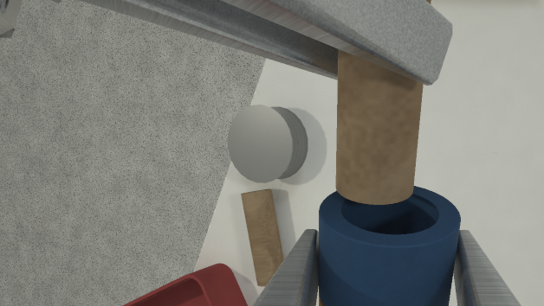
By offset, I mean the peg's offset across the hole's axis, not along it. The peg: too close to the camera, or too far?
Too far
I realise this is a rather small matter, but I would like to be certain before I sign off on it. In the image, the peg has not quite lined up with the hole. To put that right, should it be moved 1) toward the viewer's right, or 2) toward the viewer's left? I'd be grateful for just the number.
1
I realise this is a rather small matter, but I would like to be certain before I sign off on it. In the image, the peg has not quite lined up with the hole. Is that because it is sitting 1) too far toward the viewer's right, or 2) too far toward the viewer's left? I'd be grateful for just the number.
2
